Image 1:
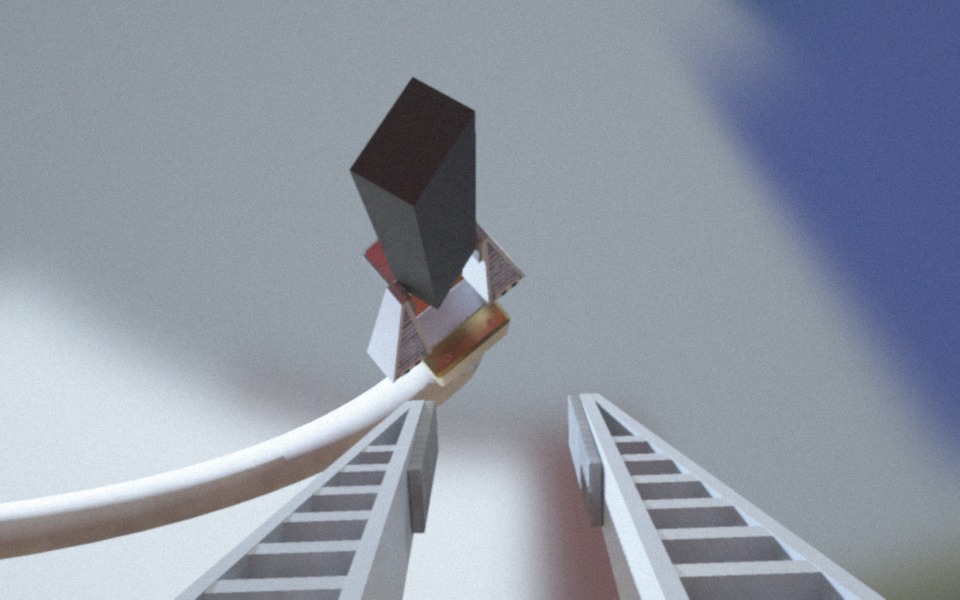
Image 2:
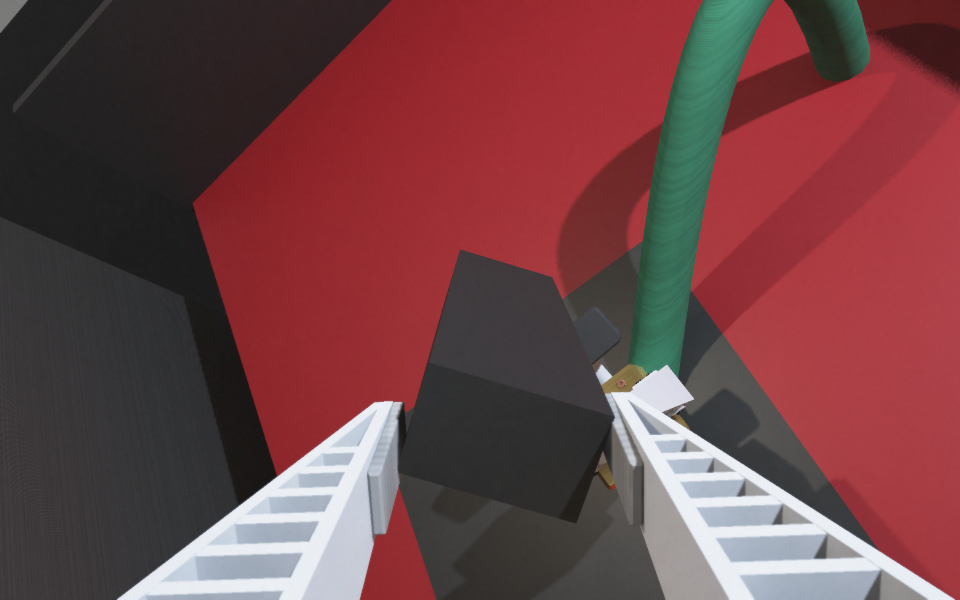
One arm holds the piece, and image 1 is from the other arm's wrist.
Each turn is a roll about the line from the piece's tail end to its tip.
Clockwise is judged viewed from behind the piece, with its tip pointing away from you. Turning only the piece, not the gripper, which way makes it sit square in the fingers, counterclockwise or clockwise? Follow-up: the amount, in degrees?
Counterclockwise, 20°
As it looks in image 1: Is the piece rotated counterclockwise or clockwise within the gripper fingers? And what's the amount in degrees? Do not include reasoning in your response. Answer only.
Counterclockwise, 20°
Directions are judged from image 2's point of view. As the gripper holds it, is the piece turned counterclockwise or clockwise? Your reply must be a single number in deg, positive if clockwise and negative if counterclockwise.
+20
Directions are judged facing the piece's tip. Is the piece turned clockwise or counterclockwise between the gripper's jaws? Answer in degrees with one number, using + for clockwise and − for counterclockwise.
-20
